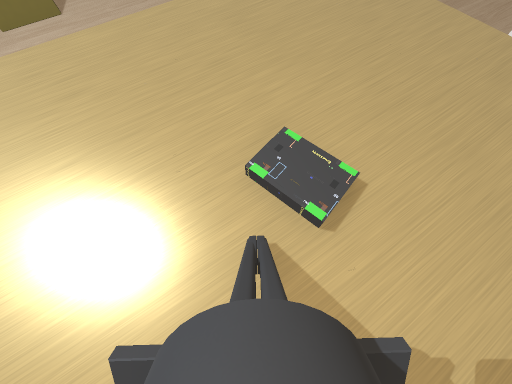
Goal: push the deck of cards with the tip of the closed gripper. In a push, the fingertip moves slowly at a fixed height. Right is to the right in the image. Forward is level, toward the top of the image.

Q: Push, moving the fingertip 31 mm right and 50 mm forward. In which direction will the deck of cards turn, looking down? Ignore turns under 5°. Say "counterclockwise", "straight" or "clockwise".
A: straight

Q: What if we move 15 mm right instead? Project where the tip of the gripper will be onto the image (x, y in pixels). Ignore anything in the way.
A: (275, 240)
